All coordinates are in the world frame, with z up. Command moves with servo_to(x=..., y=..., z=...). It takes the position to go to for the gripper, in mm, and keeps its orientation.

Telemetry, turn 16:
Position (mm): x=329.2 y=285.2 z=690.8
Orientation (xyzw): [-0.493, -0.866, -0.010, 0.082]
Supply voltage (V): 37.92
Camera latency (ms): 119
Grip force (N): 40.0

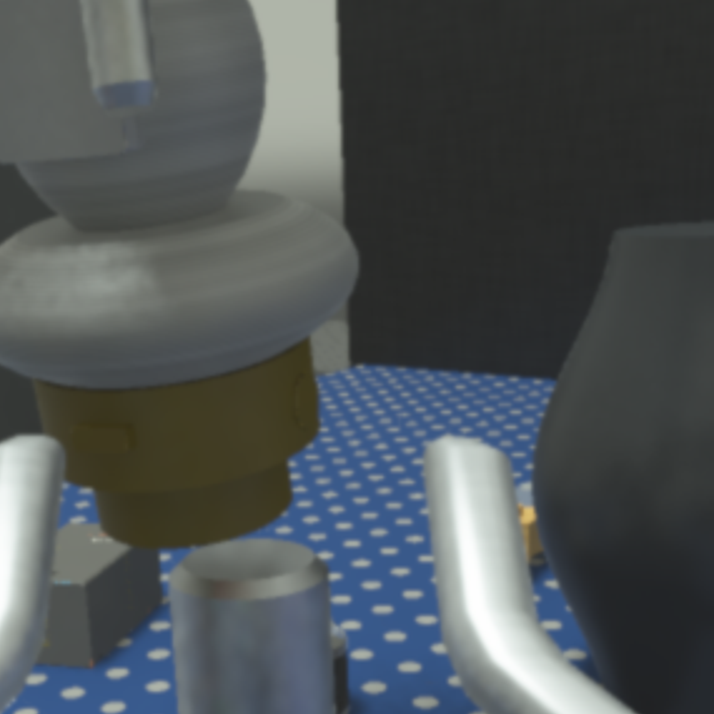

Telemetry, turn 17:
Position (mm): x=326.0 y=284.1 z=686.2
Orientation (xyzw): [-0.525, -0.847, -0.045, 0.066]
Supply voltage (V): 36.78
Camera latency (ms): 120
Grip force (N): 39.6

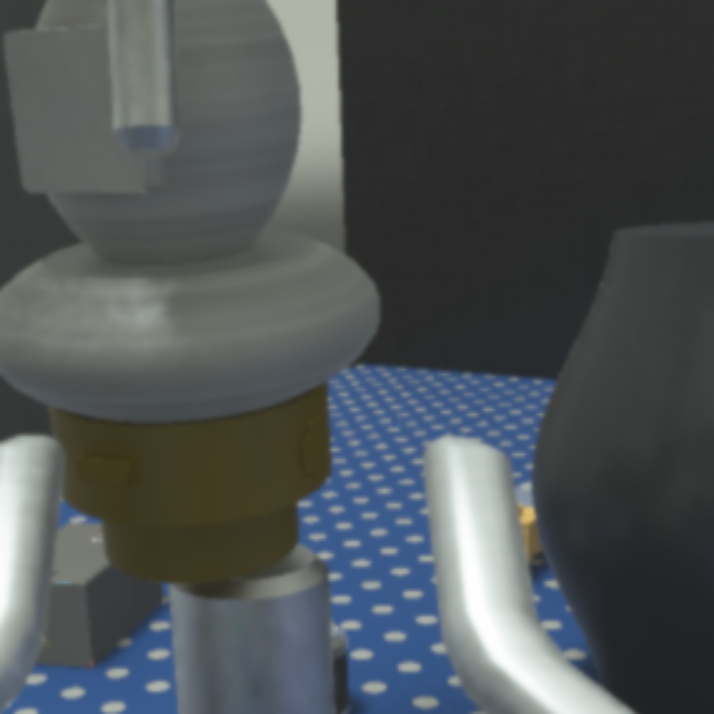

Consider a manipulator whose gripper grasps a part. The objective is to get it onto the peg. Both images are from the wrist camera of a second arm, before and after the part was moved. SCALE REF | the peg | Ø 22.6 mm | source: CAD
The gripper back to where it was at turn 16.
servo_to(x=329.2, y=285.2, z=690.8)

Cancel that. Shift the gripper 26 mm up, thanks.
servo_to(x=326.0, y=284.1, z=712.2)
